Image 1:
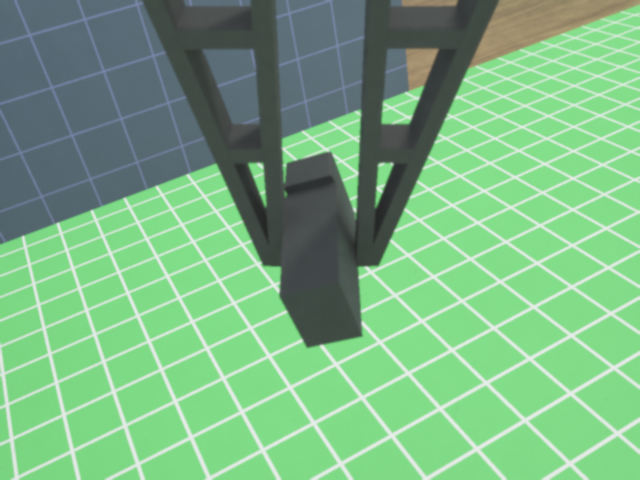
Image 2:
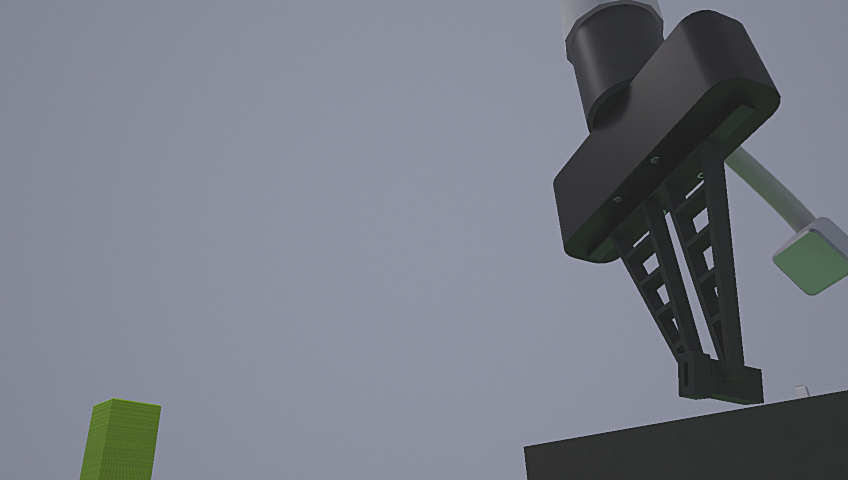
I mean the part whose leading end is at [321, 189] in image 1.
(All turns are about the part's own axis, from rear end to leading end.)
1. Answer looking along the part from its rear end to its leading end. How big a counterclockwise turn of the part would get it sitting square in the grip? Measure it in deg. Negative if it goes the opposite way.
-18
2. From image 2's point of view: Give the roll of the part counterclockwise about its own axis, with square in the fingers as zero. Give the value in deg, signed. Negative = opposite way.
-18
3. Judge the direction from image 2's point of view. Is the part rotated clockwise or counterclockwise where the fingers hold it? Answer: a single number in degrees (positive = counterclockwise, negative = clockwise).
-18
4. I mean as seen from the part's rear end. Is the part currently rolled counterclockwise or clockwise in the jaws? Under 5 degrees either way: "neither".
Counterclockwise
